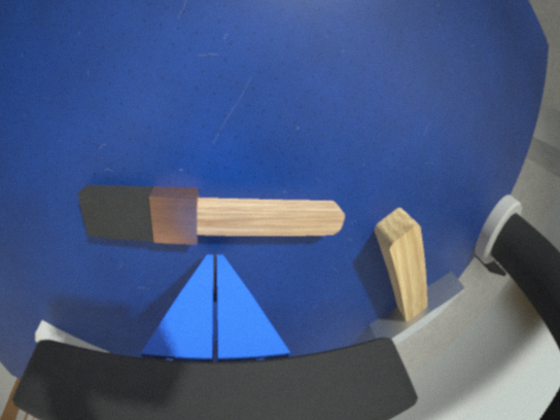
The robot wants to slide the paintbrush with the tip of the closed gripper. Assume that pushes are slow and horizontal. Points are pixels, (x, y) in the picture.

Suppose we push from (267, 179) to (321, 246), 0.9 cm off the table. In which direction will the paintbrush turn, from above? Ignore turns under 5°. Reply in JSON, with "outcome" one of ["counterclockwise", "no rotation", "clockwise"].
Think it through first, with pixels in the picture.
In the picture, it goes mostly down.
The center of mass is at (198, 216).
The push's line passes right of the center of mass.
Pushing down, right of the center of mass, turns it clockwise.
Answer: {"outcome": "clockwise"}
